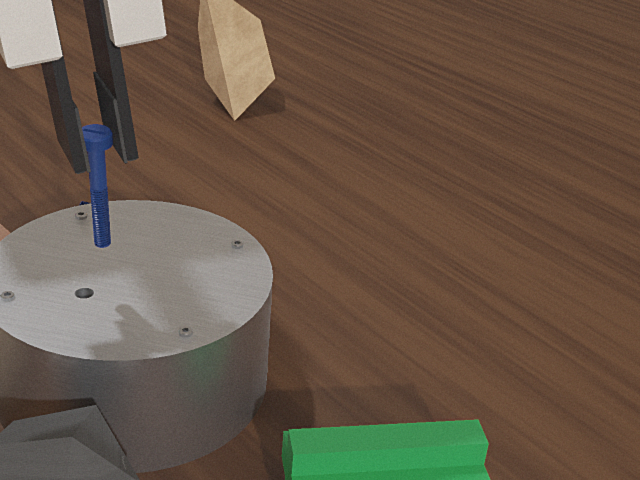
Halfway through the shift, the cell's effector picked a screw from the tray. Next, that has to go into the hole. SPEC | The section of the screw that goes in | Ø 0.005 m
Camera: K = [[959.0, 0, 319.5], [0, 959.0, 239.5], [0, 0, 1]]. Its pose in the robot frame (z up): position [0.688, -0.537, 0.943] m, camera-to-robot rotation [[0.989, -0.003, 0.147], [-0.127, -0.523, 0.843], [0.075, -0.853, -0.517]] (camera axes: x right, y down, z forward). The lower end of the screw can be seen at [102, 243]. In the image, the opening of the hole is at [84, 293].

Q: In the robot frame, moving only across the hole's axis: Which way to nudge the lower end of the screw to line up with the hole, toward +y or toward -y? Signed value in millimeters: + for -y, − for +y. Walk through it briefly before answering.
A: Move to the right ≈ -6.2 mm, along [0.99, 0.10, 0.00]
Move further from the camera ≈ 2.0 mm, along [-0.10, 0.99, 0.00]
y: -6.2 × 0.1 + 2.0 × 0.99 = 1.4 mm
Answer: -1.4
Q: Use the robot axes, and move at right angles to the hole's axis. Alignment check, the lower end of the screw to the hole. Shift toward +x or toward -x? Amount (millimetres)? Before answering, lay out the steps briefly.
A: Move to the right ≈ -6.2 mm, along [0.99, 0.10, 0.00]
Move further from the camera ≈ 2.0 mm, along [-0.10, 0.99, 0.00]
x: -6.2 × 0.99 + 2.0 × -0.1 = -6.3 mm
Answer: 6.3 mm -x
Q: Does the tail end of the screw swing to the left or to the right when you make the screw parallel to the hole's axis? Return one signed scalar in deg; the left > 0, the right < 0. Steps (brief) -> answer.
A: Tip at [102, 243]
30 mm back along its center line: [96, 156]
If it were straight, that would be at [98, 152]
The difference has a component of 2.1 px to the left
At about 3.68 px/mm, that's 2.1 / 3.68 = 0.6 mm
Its tail end leans asin(0.6 / 30) = 1° that way, so its tip points to the right
Answer: -1
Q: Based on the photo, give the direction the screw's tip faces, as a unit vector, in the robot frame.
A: [0.01, 0.07, -1.00]
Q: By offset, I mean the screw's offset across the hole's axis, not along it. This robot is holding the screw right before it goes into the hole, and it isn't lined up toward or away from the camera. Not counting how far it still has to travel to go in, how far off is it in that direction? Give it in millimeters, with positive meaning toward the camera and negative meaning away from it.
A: +2.0 mm
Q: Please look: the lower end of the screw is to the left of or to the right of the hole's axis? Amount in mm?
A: 6.2 mm right
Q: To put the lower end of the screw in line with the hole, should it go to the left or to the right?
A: left
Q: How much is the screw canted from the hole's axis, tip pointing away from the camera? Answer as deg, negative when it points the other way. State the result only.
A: 4
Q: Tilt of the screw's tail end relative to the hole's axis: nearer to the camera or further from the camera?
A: nearer
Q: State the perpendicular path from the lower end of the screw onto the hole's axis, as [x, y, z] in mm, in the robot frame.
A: [-6.4, 1.4, 0.0]
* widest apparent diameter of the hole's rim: 19 px
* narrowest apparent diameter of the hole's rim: 11 px
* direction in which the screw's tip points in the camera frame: [-0.07, 0.81, 0.58]
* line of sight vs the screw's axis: 54°
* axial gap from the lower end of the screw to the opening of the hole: 18.7 mm
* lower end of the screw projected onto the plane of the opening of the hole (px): [105, 295]
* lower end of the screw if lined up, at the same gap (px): [81, 241]
